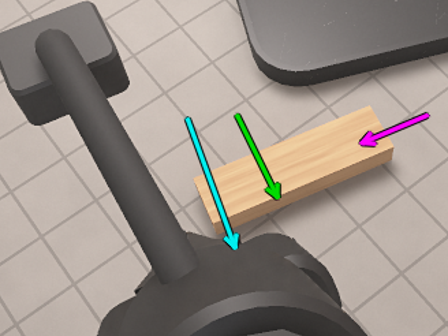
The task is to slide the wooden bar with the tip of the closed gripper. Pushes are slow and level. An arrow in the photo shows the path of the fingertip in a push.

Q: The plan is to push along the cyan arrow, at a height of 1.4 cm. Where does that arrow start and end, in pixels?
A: From (187, 119) to (234, 247)

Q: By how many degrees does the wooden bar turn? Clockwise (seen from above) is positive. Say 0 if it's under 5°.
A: -41
